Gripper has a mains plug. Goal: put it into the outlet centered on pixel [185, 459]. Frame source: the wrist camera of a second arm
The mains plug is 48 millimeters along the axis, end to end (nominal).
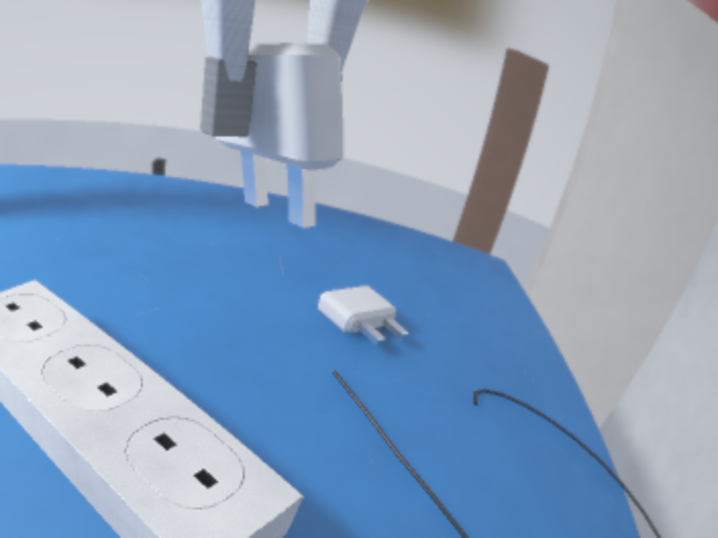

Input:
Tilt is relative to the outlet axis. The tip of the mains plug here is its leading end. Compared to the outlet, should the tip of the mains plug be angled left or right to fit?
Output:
Left.

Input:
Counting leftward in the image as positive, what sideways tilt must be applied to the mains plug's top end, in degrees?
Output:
-11°

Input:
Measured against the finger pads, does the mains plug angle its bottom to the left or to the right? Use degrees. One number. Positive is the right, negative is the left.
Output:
8

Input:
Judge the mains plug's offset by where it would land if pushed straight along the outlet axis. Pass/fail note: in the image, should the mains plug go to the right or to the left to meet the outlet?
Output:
To the left

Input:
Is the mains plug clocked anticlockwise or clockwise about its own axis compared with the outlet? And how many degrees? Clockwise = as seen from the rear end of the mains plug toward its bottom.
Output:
16° clockwise

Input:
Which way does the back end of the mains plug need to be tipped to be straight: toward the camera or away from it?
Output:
The back end needs to be tipped toward the camera.

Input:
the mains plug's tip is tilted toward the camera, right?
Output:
yes

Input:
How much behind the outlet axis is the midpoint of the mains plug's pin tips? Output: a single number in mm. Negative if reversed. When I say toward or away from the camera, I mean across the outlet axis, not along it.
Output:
15.9

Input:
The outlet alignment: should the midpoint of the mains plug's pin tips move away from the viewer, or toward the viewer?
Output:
toward
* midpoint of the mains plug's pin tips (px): (278, 214)
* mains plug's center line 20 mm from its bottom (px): (274, 144)
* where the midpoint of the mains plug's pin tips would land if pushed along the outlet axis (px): (231, 437)
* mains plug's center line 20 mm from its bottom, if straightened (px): (289, 147)
